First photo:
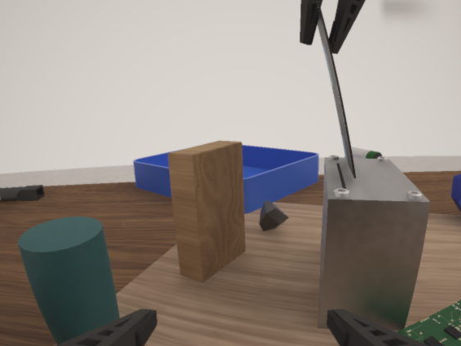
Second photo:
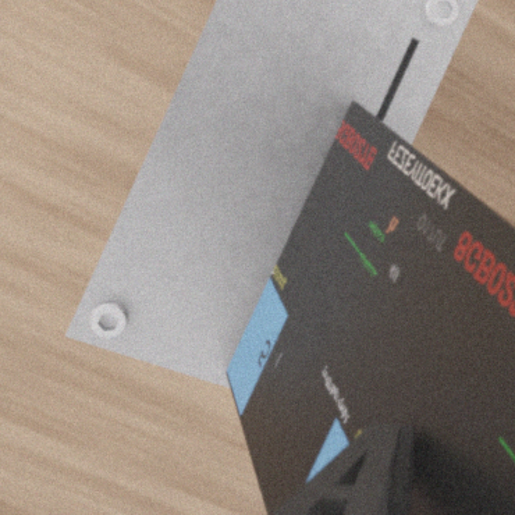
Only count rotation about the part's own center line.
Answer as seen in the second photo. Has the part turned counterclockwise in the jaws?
No

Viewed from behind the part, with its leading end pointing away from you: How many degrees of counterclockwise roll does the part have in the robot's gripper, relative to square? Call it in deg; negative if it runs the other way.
-28

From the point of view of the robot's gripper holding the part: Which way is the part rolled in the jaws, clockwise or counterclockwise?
Clockwise
